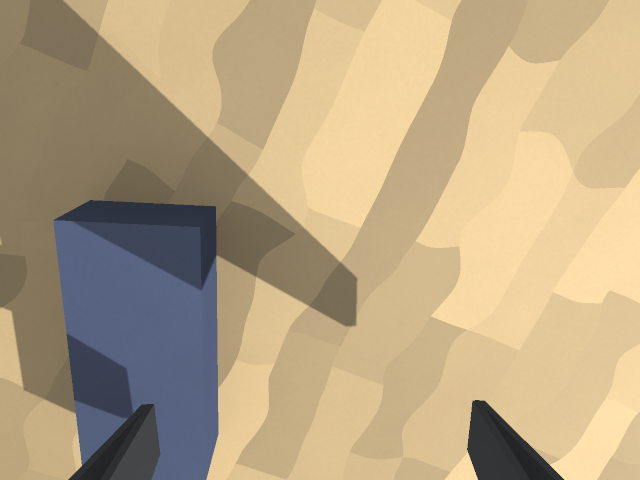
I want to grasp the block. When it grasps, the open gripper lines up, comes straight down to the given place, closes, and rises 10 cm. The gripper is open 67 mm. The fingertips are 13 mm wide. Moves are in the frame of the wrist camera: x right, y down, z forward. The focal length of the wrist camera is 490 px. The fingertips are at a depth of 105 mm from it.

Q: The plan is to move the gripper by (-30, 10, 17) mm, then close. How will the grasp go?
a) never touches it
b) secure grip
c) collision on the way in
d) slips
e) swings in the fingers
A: b

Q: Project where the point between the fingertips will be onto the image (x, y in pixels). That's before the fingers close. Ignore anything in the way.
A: (194, 439)

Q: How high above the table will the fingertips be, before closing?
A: 9 mm

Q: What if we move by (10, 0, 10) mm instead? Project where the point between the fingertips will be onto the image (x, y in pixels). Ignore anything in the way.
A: (355, 411)

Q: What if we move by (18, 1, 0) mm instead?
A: (398, 429)

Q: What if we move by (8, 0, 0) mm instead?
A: (351, 427)

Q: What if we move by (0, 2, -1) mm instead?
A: (314, 441)
